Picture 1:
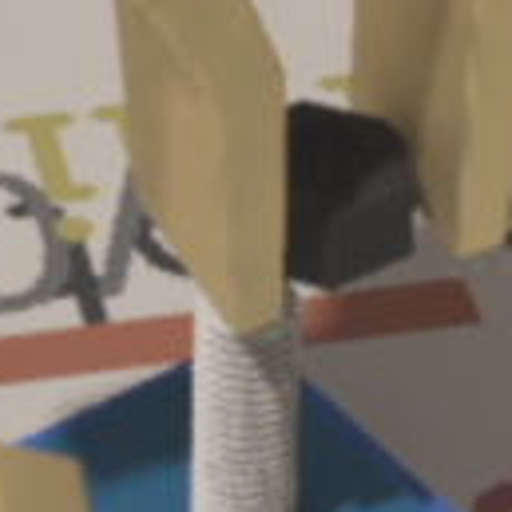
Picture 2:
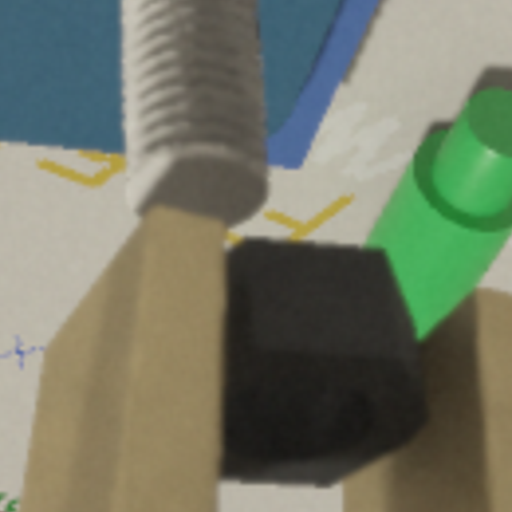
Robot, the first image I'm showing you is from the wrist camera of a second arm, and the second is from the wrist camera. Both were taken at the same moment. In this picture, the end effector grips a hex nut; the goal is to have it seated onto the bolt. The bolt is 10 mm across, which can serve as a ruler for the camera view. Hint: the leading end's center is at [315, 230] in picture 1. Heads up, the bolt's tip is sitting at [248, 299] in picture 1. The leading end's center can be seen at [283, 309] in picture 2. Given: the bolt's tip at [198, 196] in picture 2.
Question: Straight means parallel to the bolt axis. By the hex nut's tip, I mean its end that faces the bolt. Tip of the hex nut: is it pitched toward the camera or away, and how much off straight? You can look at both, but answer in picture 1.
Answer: Toward, 2°

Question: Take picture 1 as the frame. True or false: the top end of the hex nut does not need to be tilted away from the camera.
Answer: True

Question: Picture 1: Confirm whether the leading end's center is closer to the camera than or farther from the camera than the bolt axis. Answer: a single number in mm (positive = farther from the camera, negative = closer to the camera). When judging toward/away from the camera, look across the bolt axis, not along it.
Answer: 2.3

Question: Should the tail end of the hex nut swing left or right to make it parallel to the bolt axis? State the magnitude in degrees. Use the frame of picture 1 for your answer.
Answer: 1 degree right
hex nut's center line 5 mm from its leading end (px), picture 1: [316, 188]
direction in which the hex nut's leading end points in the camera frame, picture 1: [0.14, 0.81, 0.57]
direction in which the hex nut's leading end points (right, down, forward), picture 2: [-0.09, -0.75, 0.65]
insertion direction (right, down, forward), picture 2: [-0.06, -0.78, 0.63]
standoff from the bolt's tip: 7.1 mm
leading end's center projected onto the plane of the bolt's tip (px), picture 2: [276, 221]
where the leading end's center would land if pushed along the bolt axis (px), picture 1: [313, 286]

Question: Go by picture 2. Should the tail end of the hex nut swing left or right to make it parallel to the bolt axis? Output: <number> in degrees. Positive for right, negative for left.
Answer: -1
